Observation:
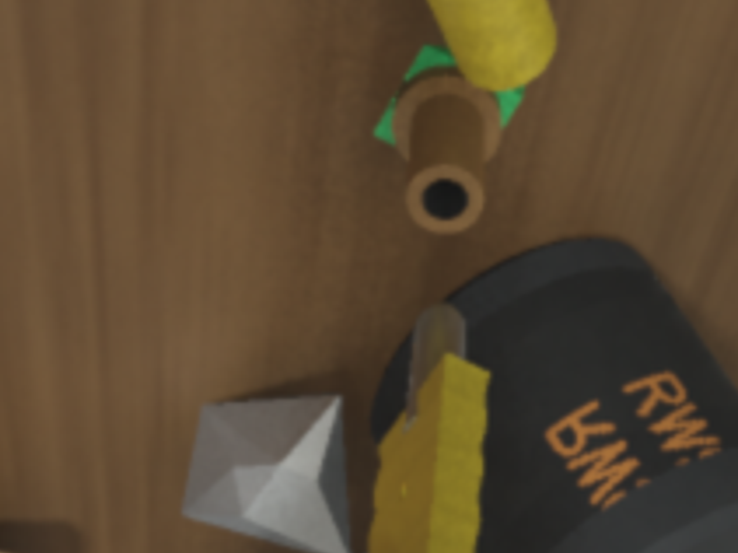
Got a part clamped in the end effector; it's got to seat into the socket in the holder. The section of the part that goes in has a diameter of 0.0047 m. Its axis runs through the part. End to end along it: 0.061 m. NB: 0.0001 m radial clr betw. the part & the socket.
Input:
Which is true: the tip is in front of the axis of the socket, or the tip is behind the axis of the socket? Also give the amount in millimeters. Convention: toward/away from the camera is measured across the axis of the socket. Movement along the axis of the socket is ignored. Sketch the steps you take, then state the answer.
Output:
Tip at (442, 316), socket at (445, 199)
Gap along the axis ≈ 26.4 mm
Pushed straight in, it lands at (446, 157)
Its miss has a component of 42.1 px toward the viewer
Scale that way ≈ 8.63 px/mm
Offset = 42.1 / 8.63 = 4.9 mm
So: 4.9 mm in front
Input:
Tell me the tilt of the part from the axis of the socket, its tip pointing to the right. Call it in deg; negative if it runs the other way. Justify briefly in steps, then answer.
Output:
Tip at (442, 316)
20 mm back along its center line: (427, 467)
If it were straight, that would be at (438, 460)
The difference has a component of 9.9 px to the left
At about 11.76 px/mm, that's 9.9 / 11.76 = 0.8 mm
Its back end leans asin(0.8 / 20) = 2° that way, so its tip points to the right
So: +2
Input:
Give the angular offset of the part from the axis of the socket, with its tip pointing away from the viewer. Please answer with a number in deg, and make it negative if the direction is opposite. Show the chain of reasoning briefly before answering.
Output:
Tip at (442, 316)
20 mm back along its center line: (427, 467)
If it were straight, that would be at (438, 460)
The difference has a component of 7.1 px away from the viewer
At about 8.96 px/mm, that's 7.1 / 8.96 = 0.8 mm
Its back end leans asin(0.8 / 20) = 2° that way, so its tip points toward the viewer
So: -2
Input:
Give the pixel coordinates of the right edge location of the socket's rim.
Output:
(468, 200)
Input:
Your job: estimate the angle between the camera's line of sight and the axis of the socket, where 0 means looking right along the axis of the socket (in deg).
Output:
33
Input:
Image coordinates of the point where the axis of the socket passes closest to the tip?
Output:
(440, 359)
